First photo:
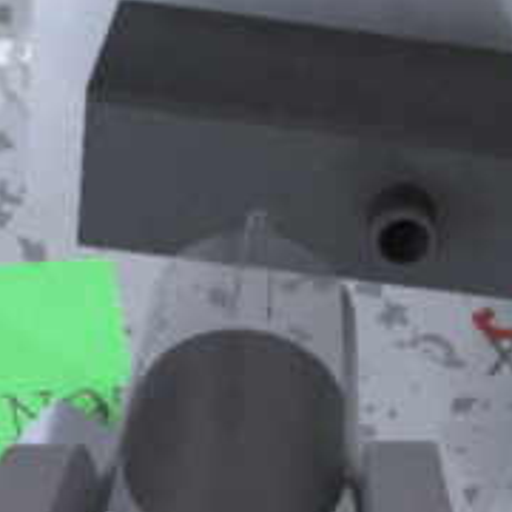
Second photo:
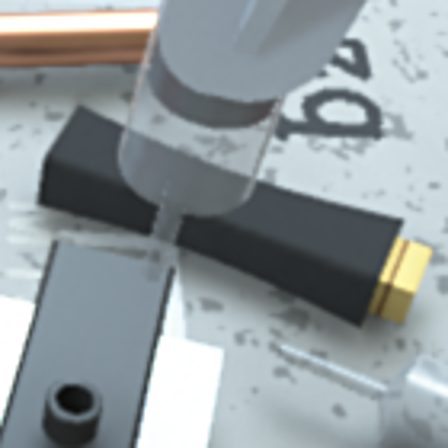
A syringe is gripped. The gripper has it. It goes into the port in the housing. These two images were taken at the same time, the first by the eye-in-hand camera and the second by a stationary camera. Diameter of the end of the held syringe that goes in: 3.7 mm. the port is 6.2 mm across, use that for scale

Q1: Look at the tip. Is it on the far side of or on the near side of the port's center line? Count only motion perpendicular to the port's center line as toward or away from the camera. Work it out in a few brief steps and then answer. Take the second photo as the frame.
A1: The second photo: tip at (151, 274), port at (74, 399)
The first photo: tip at (261, 221), port at (404, 241)
Let g be the gap along the axis, d the offset away from the second photo's camera, and s the offset to the right in the second photo
s ≈ 7.4 mm
In the second photo it looks 21.4 mm out along the axis: 0.62 g + 0.78 d - 0.02 s = 21.4
In the first photo it looks -15.1 mm across the axis (right is positive): -0.96 d + 0.26 s = -15.1
Solving: g = 12.4 mm, d = 17.7 mm
So: far side

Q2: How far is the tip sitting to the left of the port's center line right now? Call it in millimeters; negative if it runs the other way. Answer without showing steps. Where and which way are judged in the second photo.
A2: -7.4
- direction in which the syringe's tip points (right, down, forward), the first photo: [0.01, -0.46, 0.89]
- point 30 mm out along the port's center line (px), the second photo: (100, 269)
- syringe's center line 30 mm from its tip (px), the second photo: (196, 134)
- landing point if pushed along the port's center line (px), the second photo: (139, 326)
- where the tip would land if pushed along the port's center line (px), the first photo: (264, 170)

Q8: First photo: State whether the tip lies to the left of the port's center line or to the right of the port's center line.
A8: left

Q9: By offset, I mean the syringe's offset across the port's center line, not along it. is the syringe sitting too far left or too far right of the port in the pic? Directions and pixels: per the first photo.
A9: too far left
